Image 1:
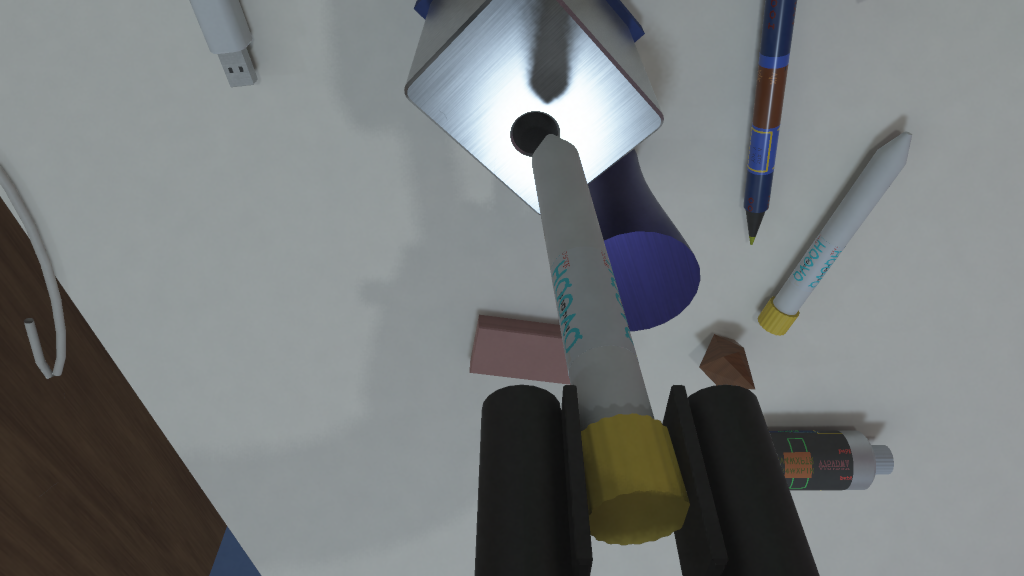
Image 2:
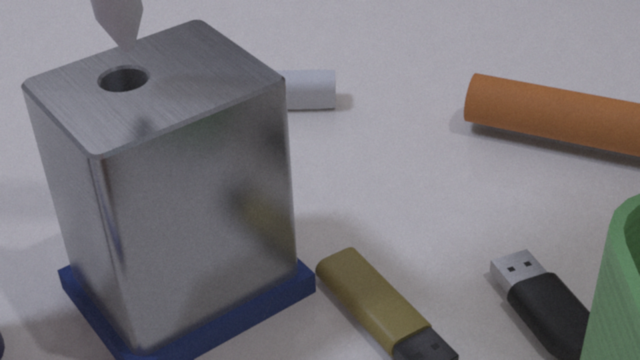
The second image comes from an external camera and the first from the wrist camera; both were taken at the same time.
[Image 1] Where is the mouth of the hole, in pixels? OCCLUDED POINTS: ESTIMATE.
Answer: [535, 134]

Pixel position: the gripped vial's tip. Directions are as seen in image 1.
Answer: [550, 139]

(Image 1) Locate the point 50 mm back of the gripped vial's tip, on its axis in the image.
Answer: [582, 279]

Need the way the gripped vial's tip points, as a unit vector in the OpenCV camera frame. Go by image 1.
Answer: [-0.07, -0.66, 0.74]

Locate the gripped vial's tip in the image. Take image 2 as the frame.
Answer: [128, 49]

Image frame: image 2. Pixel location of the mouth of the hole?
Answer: [123, 78]

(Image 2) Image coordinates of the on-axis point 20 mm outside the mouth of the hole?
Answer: [109, 2]

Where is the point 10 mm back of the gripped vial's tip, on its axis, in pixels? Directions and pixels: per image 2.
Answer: [118, 11]

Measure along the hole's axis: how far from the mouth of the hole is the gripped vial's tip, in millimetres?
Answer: 9.8 mm

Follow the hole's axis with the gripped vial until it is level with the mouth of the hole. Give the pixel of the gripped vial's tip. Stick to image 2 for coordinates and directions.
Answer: [135, 86]

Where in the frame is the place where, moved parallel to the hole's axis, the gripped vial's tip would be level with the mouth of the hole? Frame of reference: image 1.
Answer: [548, 120]

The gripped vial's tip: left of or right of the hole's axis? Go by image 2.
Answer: right

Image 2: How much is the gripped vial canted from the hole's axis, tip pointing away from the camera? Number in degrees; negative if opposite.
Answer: 3

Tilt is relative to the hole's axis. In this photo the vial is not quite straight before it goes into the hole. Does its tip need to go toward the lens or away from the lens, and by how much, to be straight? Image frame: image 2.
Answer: Toward the lens, 3°

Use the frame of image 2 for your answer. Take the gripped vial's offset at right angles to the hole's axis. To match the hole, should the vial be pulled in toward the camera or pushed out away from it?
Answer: Pushed out

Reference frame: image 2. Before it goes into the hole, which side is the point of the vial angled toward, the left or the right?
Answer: It's angled toward the right.

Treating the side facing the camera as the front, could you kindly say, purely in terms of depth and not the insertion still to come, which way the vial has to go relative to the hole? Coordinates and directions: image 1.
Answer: Toward the back

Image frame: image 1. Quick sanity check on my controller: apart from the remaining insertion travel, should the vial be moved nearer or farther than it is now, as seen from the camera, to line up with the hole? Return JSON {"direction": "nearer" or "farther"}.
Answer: {"direction": "farther"}
